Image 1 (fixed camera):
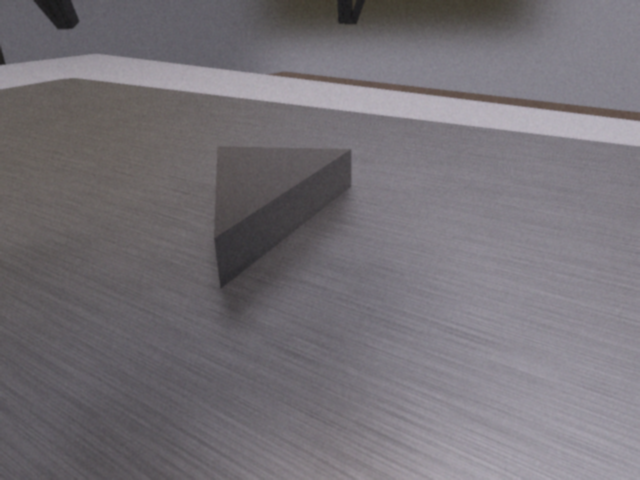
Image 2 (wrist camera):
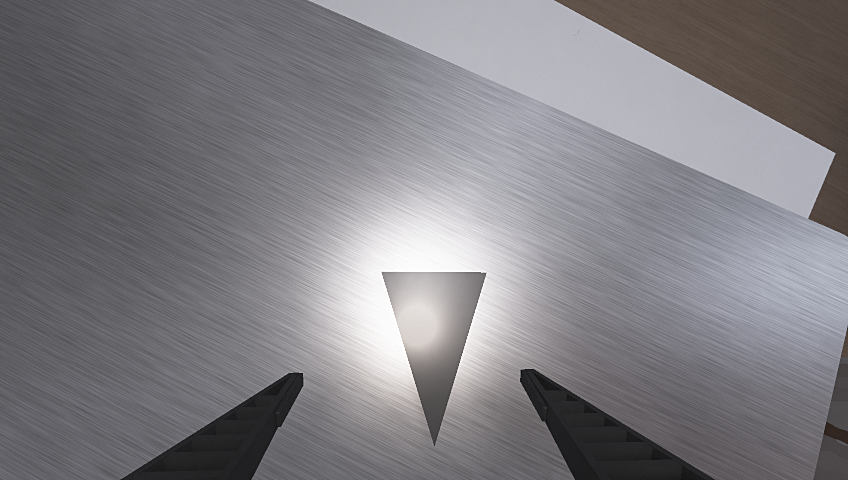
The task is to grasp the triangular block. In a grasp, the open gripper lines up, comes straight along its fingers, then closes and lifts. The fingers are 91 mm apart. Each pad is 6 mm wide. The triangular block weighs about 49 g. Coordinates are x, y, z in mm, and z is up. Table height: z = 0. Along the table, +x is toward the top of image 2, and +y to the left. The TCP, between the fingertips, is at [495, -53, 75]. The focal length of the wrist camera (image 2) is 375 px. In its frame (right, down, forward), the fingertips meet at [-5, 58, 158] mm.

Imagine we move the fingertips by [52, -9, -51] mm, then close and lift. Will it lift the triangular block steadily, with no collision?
No

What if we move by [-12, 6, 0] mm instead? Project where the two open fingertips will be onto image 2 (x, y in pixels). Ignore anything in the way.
[286, 409] and [506, 404]

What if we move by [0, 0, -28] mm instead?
[319, 369] and [504, 366]
